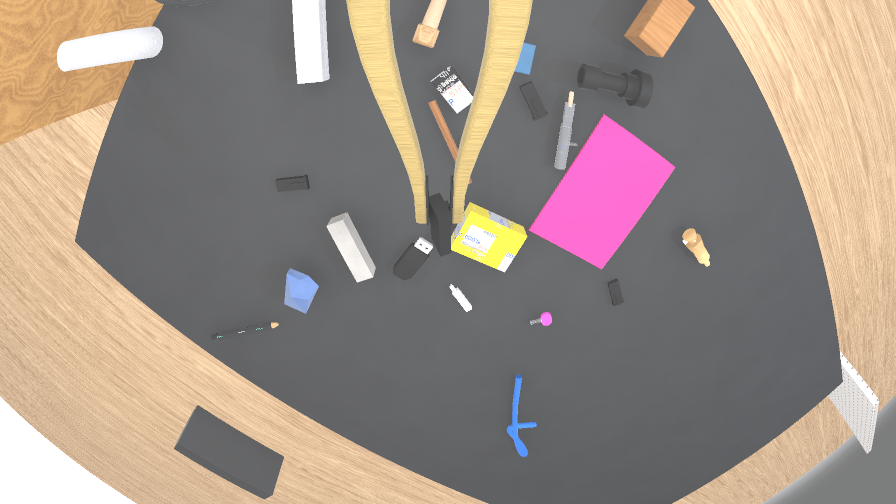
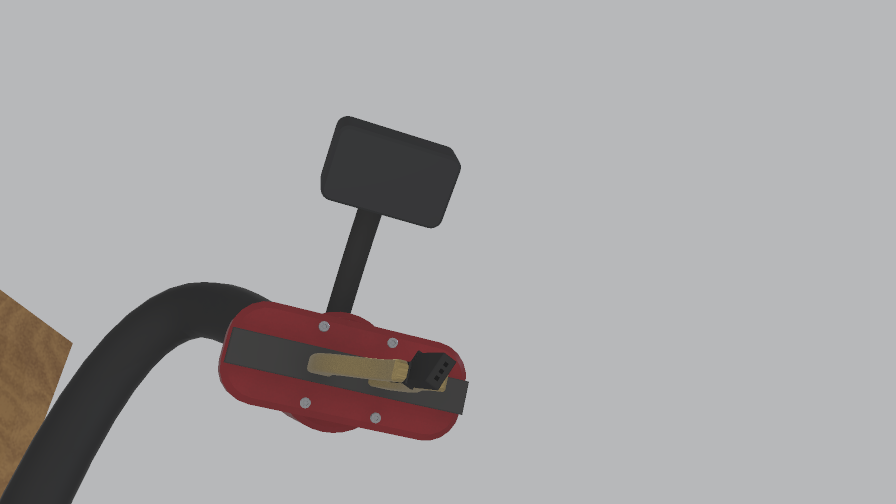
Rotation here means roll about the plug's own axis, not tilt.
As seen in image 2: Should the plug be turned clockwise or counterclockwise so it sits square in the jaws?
Counterclockwise
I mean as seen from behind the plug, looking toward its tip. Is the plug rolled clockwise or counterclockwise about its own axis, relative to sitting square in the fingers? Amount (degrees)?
Counterclockwise, 22°
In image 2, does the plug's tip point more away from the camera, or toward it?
Toward
